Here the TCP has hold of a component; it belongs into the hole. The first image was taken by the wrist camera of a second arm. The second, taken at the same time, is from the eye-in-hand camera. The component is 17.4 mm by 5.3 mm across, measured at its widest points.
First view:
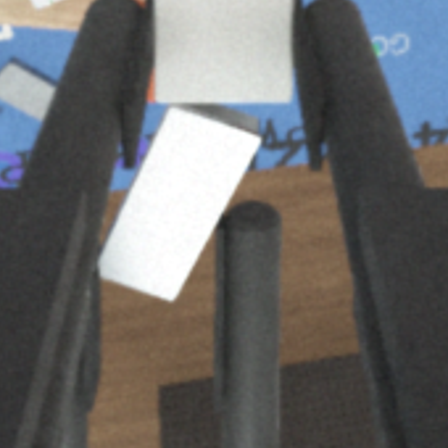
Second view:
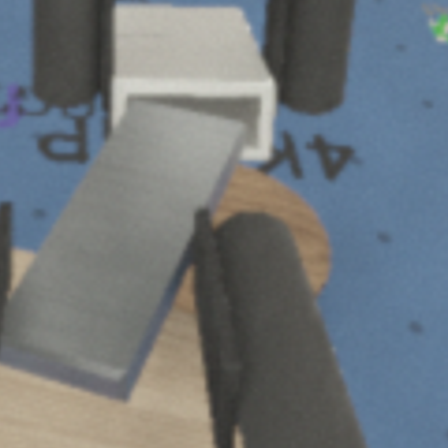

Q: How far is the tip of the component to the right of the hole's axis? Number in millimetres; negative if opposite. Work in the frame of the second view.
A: -1
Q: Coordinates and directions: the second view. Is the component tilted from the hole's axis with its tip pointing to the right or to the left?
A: Right
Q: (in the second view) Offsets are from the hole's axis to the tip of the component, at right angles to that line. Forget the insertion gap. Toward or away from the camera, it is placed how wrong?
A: Too much toward the camera
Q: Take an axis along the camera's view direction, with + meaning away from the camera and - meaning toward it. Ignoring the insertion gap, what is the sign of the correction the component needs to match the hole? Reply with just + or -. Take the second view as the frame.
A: +
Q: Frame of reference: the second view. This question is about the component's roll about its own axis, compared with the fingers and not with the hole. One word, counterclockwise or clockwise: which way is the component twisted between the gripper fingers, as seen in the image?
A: counterclockwise
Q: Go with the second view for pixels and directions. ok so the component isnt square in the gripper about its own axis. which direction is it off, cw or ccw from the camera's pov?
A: ccw
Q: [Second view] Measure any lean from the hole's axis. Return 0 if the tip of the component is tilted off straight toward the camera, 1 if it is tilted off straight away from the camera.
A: 0
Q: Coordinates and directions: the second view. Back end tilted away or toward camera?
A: away
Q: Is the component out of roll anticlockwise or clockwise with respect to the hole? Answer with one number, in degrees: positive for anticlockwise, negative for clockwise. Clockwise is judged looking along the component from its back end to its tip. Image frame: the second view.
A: 0.0
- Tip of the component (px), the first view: (218, 110)
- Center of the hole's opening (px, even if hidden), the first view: (223, 89)
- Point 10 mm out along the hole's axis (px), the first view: (222, 141)
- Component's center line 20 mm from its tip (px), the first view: (181, 184)
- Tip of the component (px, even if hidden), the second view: (189, 121)
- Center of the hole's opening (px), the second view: (192, 120)
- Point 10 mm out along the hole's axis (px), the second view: (197, 143)
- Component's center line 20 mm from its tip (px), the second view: (142, 209)
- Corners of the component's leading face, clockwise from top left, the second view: (139, 101), (240, 122), (240, 142), (140, 120)
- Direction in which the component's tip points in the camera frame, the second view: [0.37, -0.51, 0.77]
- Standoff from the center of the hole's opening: 4 mm
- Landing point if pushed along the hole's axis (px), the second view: (187, 113)
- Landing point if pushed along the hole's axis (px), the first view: (218, 91)
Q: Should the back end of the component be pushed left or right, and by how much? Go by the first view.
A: Right, 21.1°
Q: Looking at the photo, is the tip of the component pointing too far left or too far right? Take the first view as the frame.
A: It's pointing too far right.
